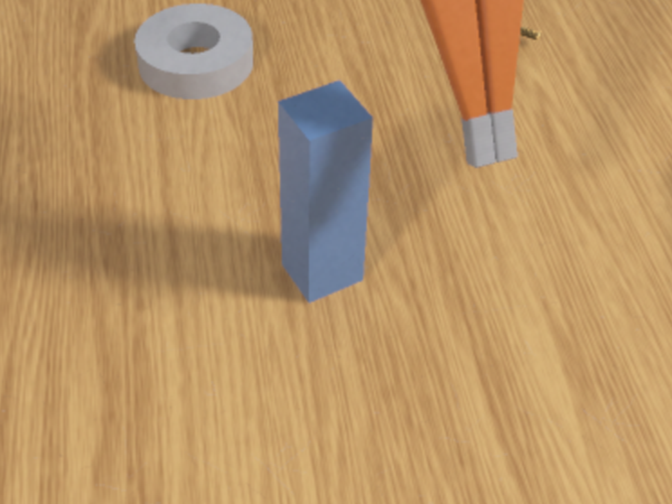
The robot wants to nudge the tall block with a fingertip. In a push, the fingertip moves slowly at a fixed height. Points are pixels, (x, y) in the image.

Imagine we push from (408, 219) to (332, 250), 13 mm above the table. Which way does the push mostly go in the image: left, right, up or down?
left

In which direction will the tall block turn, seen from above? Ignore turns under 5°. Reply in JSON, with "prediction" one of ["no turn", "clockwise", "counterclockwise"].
{"prediction": "no turn"}
